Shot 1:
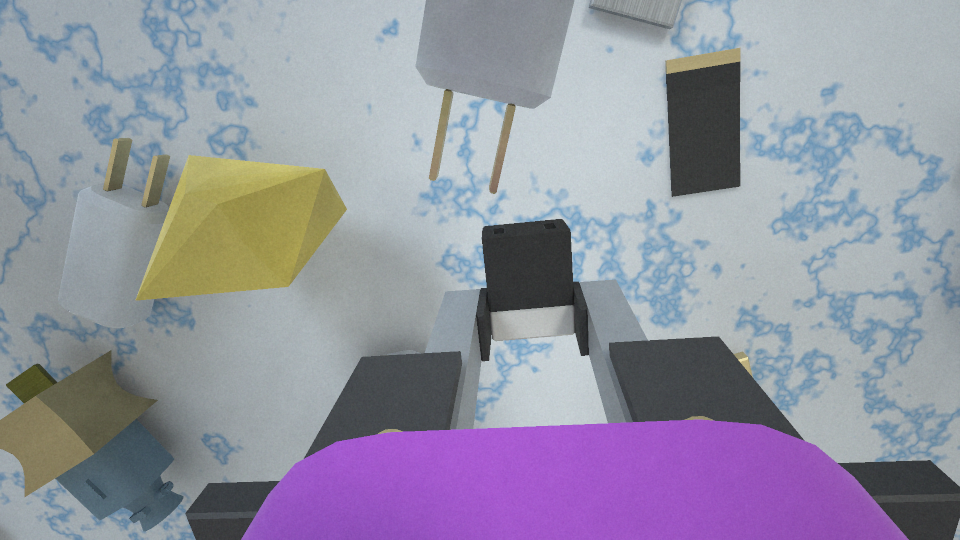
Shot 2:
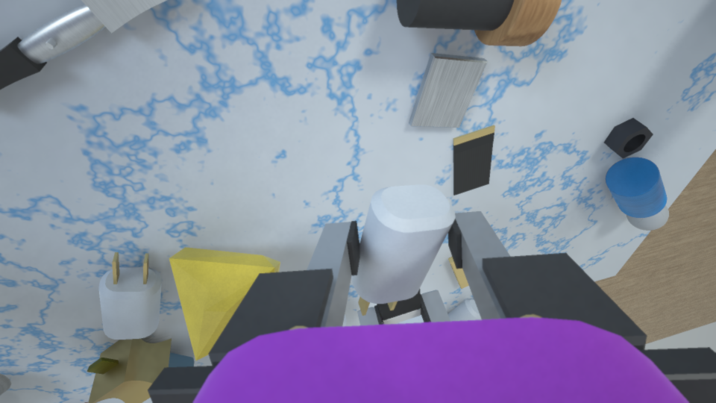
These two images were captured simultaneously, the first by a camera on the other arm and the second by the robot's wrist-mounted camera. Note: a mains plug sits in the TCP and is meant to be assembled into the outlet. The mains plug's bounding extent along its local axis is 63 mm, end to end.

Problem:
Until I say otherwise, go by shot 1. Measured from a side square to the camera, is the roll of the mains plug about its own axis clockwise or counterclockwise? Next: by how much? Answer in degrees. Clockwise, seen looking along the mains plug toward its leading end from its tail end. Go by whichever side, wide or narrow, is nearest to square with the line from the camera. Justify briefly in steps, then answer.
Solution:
Across its leading end, its midline runs from (429, 178) to (495, 192)
Square to the camera, that would run from (429, 178) to (495, 192)
So it's rolled about 0°
Final answer: 0°
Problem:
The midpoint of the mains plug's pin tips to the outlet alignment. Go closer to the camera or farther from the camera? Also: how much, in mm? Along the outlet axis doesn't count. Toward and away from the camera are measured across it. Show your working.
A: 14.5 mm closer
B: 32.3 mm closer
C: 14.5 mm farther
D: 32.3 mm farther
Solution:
Shot 1: leading end at (462, 185), outlet at (524, 227)
Shot 2: leading end at (375, 306), outlet at (395, 285)
Let g be the gap along the axis, d the offset away from shot 1's camera, and s the offset to the right in shot 1
s ≈ -13.0 mm
In shot 1 it looks 10.0 mm out along the axis: 0.98 g + 0.22 d + 0.01 s = 10.0
In shot 2 it looks -8.0 mm out along the axis: 0.5 g + 0.85 d + 0.19 s = -8.0
Solving: g = 13.6 mm, d = -14.5 mm
Final answer: C
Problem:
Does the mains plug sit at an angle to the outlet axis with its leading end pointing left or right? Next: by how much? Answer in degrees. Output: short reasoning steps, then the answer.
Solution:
Leading end at (462, 185)
30 mm back along its center line: (493, 32)
If it were straight, that would be at (445, 29)
The difference has a component of 48.0 px right
At about 5.18 px/mm, that's 48.0 / 5.18 = 9.3 mm
Its tail end leans asin(9.3 / 30) = 18° that way, so its leading end points left
Final answer: Left, 18°
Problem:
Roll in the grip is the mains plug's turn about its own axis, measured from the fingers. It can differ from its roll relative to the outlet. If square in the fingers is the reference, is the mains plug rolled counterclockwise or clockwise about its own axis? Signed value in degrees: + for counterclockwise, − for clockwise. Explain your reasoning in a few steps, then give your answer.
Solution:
Across its leading end, its midline runs from (429, 178) to (495, 192)
Square in the fingers, that would run from (432, 176) to (494, 193)
So it's rolled about 18° counterclockwise
Final answer: 18
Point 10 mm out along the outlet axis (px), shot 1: (521, 186)
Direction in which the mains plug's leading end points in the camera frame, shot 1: [-0.21, 0.93, 0.31]
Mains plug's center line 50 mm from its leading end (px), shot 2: (405, 229)
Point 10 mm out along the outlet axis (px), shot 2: (393, 274)
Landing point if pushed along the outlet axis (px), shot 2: (378, 320)
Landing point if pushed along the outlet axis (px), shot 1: (469, 247)
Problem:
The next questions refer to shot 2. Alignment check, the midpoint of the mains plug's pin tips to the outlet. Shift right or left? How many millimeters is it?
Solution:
Right, 10.6 mm
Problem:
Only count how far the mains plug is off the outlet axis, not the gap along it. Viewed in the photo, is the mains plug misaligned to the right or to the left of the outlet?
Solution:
Left
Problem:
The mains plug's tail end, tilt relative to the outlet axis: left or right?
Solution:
Right
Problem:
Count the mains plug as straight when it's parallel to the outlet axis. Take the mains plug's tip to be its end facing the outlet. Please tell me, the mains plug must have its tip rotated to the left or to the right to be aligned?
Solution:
To the right.
